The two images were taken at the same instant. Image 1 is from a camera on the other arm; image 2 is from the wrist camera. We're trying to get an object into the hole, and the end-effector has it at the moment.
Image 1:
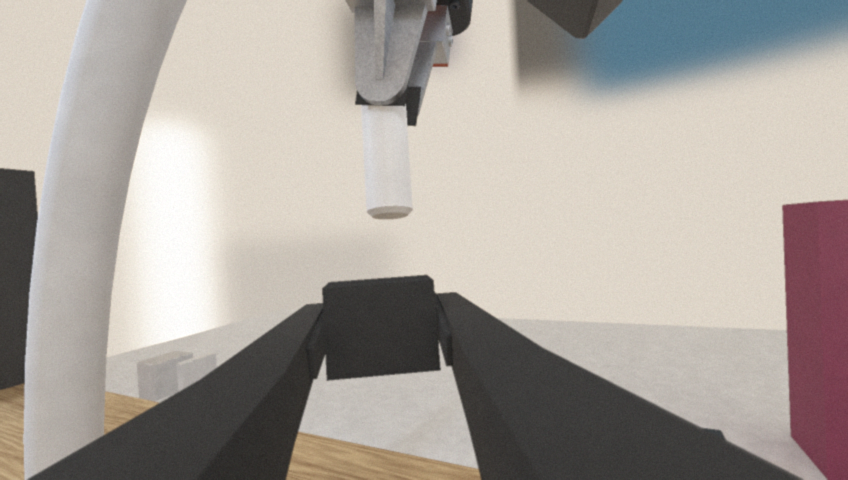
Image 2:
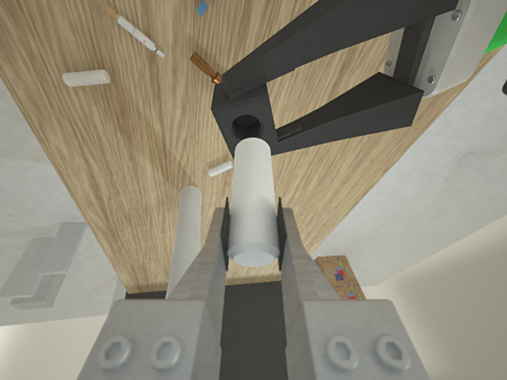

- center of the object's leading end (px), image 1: [390, 216]
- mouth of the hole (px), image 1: [386, 278]
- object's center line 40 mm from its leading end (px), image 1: [384, 117]
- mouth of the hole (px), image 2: [246, 129]
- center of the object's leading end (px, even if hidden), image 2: [252, 149]
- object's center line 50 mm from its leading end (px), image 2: [253, 240]
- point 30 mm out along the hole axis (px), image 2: [247, 164]
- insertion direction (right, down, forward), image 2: [-0.04, -0.77, 0.63]
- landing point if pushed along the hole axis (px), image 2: [250, 123]
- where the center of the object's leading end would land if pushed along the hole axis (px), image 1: [394, 277]
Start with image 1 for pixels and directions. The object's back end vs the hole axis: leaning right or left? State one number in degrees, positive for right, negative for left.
0
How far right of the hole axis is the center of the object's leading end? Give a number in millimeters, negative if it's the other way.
3.1
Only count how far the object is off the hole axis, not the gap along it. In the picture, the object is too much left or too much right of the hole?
Too much right
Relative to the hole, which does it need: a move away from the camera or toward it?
away
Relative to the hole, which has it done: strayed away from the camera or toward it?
toward
